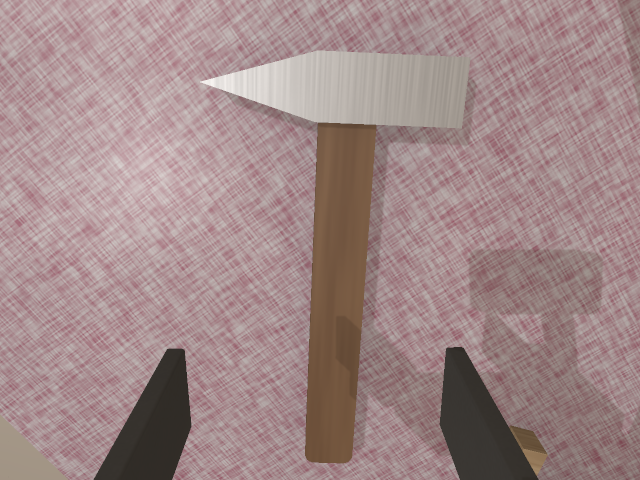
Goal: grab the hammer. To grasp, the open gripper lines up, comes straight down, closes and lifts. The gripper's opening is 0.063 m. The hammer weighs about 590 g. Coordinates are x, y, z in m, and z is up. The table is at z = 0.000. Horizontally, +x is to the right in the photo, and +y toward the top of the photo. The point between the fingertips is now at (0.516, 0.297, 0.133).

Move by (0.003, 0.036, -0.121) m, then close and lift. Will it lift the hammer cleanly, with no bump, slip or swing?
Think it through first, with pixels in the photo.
Open fingertips: (252, 167) and (389, 166)
Their height above the table: 0.013 m
Way in: clear.
The fingers overlap it by 0.008 m from their tips.
Width at the pads: 0.028 m
Once gripped, the pads press on it head-on.
Weight: about 590 g
Center of mass: (354, 112), 0.025 m horizontally from the middle of where it's gripped
The pads can hold that.
Answer: Yes.

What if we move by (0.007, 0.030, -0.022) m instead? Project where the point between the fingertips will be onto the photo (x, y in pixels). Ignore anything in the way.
(342, 246)

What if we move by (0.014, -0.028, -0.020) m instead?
(360, 426)
